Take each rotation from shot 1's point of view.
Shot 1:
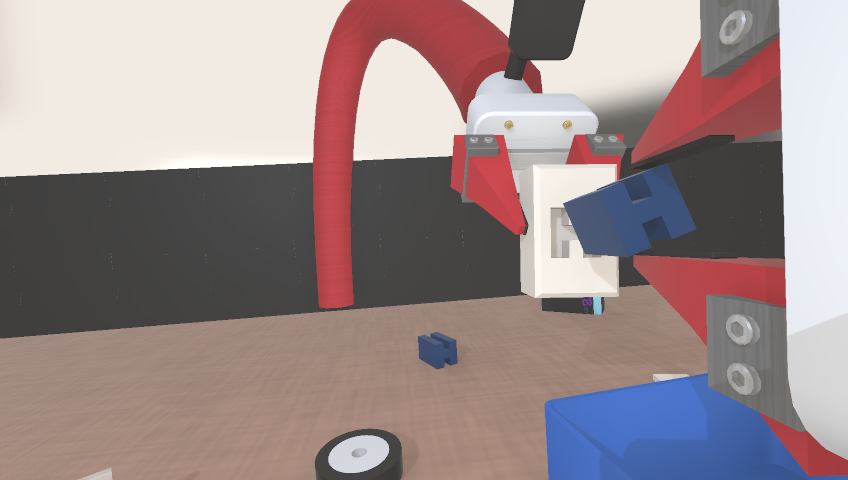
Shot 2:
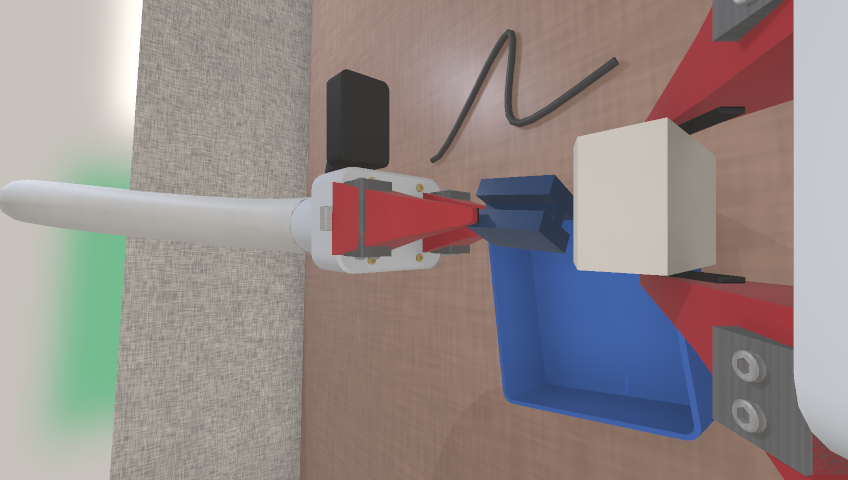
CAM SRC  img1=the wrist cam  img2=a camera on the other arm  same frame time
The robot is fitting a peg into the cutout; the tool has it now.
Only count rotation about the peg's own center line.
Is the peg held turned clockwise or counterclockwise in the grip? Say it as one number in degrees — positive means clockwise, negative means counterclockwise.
-22
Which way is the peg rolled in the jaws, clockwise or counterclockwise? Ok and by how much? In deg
Counterclockwise, 22°
